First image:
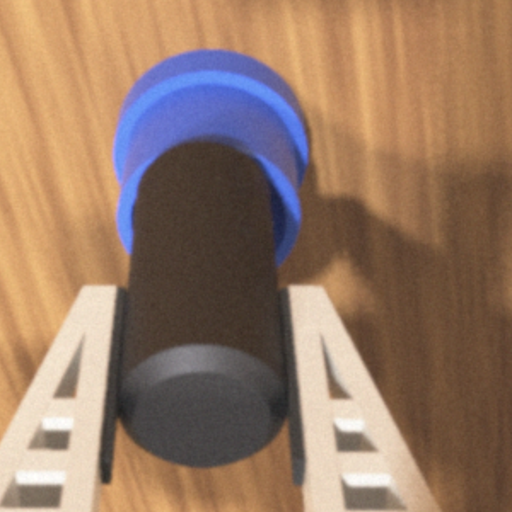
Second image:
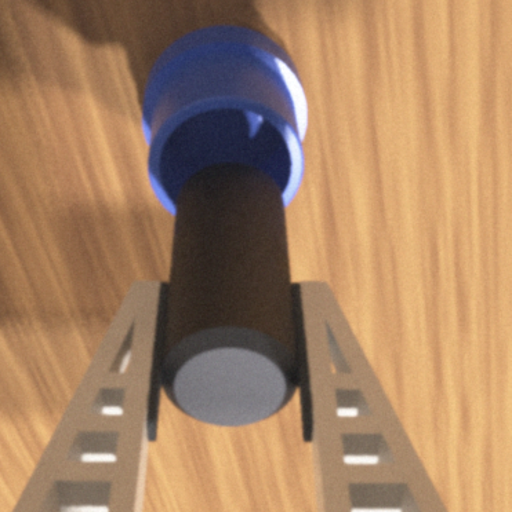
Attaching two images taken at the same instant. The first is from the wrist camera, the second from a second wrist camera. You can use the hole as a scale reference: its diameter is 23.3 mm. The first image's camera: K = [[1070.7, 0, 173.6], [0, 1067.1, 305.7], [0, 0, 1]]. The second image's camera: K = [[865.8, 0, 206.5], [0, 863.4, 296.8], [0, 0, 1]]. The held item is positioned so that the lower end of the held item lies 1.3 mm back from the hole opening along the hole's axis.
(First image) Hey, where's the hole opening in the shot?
[208, 223]

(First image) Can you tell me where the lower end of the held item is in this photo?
[202, 192]

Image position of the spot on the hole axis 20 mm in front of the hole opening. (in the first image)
[205, 308]

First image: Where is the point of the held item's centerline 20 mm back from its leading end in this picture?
[202, 276]

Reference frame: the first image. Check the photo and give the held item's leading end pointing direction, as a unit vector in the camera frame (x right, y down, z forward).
[0.02, -0.63, 0.77]

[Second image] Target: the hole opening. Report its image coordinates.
[225, 168]

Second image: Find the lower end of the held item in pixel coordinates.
[230, 203]

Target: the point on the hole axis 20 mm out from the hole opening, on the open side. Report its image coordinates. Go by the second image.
[227, 234]

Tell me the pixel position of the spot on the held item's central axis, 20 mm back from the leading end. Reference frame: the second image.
[230, 271]

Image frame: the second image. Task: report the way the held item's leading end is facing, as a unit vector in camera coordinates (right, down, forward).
[0.02, -0.63, 0.77]

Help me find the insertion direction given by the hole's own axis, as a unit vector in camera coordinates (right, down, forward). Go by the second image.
[0.00, -0.63, 0.78]

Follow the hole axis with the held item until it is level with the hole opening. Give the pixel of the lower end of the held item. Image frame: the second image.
[230, 199]

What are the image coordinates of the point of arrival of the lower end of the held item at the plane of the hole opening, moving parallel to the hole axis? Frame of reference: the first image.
[202, 187]

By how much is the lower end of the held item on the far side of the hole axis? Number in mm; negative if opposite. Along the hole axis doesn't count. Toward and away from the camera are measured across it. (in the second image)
6.4
